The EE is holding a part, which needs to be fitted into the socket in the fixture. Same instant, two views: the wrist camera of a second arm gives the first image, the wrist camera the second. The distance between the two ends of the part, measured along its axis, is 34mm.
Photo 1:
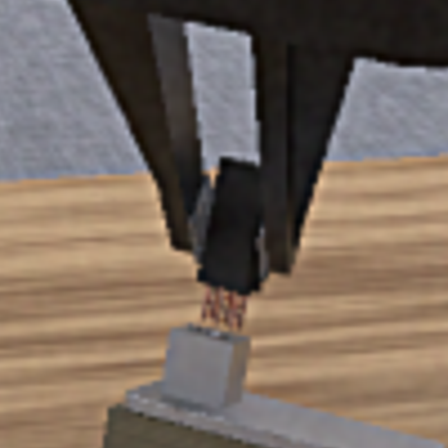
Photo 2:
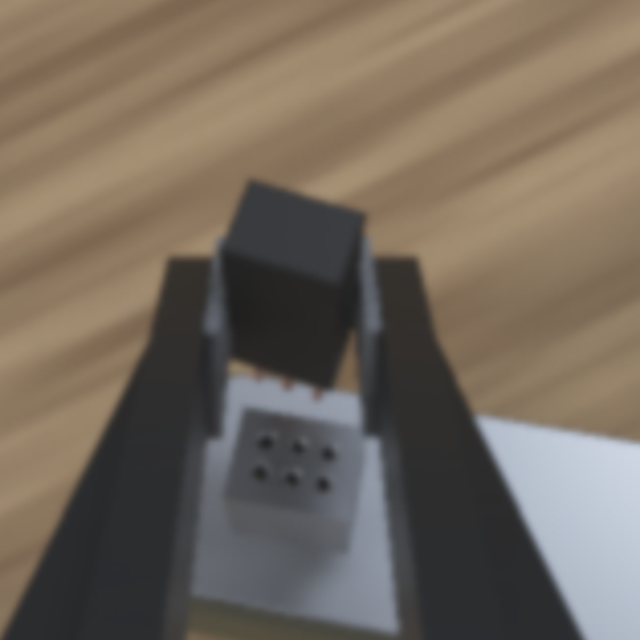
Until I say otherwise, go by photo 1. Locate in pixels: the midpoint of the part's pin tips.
[221, 324]
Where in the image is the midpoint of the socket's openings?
[211, 333]
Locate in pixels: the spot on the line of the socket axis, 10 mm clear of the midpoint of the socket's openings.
[219, 285]
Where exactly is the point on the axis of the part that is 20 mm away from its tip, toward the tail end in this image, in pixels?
[239, 231]
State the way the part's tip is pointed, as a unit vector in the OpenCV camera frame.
[-0.20, 0.95, 0.26]
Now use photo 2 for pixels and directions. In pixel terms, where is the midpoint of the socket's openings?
[294, 462]
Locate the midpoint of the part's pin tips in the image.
[293, 372]
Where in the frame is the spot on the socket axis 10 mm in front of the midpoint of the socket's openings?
[291, 430]
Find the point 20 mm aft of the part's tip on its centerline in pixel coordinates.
[293, 297]
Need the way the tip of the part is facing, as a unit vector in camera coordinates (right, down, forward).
[-0.02, 0.55, 0.84]
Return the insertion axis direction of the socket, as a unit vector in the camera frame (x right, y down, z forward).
[0.02, 0.56, 0.83]
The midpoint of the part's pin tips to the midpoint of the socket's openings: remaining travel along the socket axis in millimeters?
0.3 mm
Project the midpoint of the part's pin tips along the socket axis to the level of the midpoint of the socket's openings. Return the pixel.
[293, 373]
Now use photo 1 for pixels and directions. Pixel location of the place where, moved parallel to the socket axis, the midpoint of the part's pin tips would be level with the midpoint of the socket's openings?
[220, 325]
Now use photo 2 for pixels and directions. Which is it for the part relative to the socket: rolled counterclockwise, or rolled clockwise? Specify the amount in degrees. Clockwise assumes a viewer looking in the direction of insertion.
7.5° clockwise
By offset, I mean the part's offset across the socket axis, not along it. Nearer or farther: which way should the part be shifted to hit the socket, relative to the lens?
Nearer
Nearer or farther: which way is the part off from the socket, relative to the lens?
Farther
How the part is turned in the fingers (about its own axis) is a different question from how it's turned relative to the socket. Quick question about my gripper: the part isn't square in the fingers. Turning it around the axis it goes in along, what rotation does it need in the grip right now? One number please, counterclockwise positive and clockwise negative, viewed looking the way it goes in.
18.8°
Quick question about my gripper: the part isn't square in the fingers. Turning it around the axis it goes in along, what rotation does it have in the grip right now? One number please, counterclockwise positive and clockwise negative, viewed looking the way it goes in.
-18.8°
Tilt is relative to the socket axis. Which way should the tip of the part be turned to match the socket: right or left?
Right
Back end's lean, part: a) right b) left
a
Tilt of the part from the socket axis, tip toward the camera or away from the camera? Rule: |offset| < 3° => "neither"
neither
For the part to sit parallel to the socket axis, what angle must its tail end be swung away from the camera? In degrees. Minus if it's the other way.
0.7
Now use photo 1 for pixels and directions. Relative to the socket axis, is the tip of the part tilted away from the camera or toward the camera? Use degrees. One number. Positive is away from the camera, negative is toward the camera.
0.9
